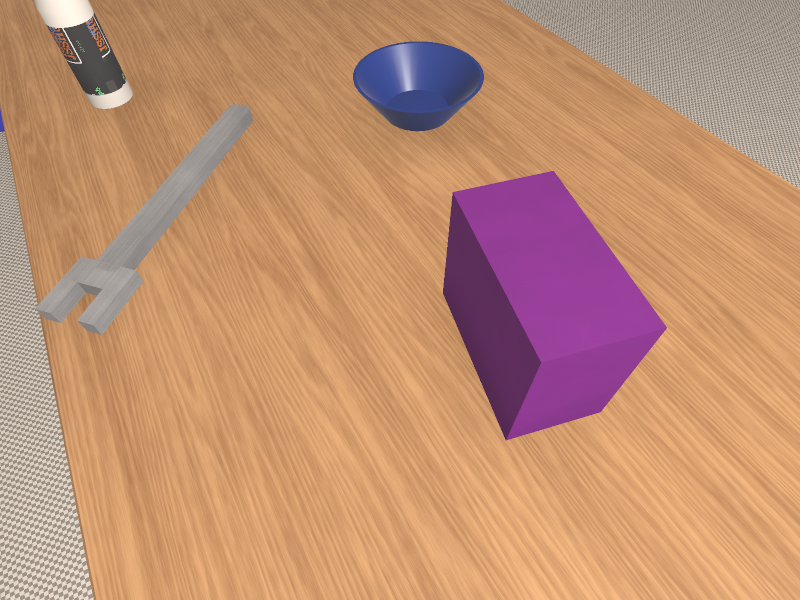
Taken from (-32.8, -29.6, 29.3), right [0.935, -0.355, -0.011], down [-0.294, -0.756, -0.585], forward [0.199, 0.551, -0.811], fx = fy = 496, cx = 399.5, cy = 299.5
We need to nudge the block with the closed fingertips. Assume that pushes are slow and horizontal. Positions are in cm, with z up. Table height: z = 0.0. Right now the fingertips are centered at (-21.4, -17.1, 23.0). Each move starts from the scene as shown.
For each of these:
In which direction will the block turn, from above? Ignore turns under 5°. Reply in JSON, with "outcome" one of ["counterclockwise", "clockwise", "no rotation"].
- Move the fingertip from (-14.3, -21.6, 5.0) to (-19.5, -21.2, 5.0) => {"outcome": "clockwise"}
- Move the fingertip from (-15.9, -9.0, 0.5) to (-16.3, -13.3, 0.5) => {"outcome": "clockwise"}
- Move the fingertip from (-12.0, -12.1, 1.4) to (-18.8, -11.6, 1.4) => {"outcome": "counterclockwise"}
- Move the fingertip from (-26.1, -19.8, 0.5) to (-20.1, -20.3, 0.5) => {"outcome": "counterclockwise"}
